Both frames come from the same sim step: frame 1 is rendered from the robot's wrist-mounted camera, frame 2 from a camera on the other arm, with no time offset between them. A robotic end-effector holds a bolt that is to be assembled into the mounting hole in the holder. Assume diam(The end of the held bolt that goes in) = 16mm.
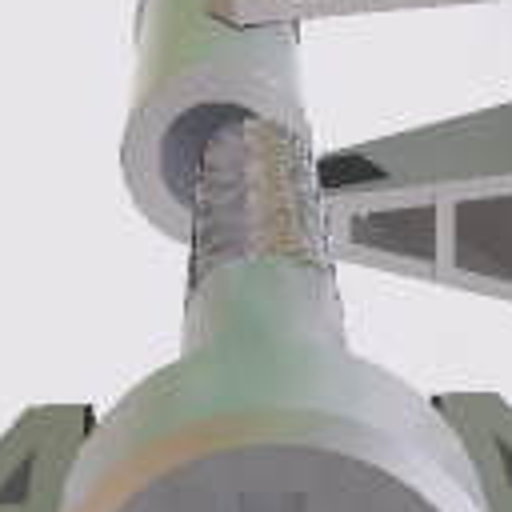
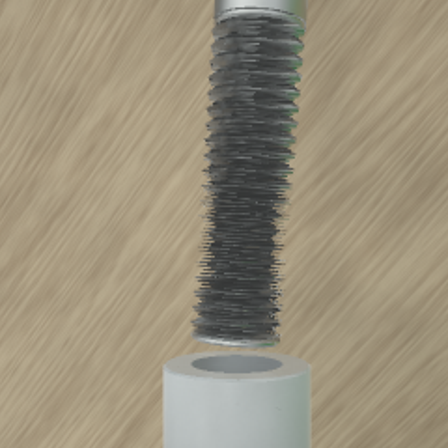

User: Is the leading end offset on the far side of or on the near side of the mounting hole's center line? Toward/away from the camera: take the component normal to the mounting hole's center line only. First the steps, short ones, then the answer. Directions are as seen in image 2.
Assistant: Image 2: leading end at (235, 340), mounting hole at (236, 363)
Image 1: leading end at (256, 174), mounting hole at (218, 159)
Let g be the gap along the axis, d the offset away from image 2's camera, and s the offset to the right in image 2
s ≈ -0.3 mm
In image 2 it looks 3.9 mm out along the axis: 0.98 g + 0.2 d = 3.9
In image 1 it looks 4.9 mm across the axis (right is positive): -1.0 d = 4.9
Solving: g = 5.0 mm, d = -4.9 mm
Answer: near side

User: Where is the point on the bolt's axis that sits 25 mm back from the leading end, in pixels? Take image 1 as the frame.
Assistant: (259, 238)

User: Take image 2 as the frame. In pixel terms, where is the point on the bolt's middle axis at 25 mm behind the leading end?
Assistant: (246, 194)

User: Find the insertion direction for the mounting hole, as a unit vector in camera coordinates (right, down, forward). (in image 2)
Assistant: [0.00, 1.00, 0.08]

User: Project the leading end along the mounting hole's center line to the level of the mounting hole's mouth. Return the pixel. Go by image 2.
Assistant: (235, 369)

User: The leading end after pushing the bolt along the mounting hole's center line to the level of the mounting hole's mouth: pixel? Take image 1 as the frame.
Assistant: (255, 161)

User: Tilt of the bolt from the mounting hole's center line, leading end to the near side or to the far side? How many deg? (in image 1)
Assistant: 4° to the far side

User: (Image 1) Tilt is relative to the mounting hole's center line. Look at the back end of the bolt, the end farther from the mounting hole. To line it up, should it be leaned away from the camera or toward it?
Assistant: Away

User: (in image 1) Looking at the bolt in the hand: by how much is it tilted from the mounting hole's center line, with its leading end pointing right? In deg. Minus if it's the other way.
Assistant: 1

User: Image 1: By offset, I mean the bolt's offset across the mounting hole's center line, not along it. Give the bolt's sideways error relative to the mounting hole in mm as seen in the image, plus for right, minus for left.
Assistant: +4.8 mm
